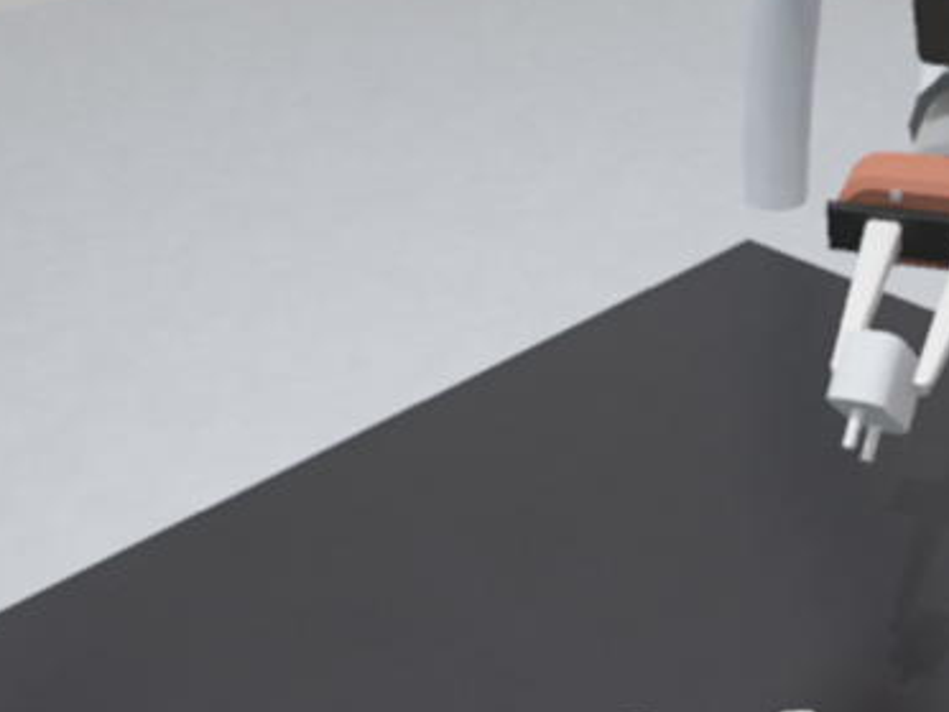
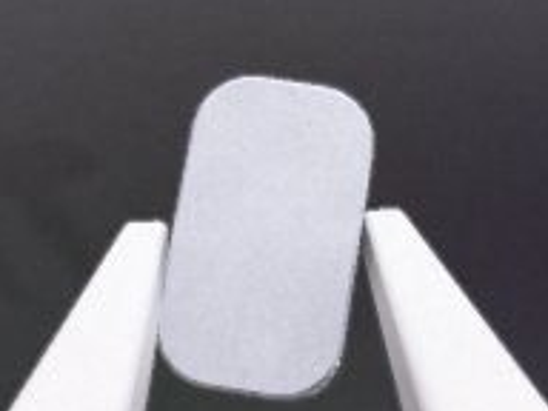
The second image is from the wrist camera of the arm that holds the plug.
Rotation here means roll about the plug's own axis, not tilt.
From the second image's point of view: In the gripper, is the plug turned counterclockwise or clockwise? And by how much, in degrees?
clockwise, 12 degrees

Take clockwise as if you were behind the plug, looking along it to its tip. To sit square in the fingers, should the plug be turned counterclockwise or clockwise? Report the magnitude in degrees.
counterclockwise, 12 degrees
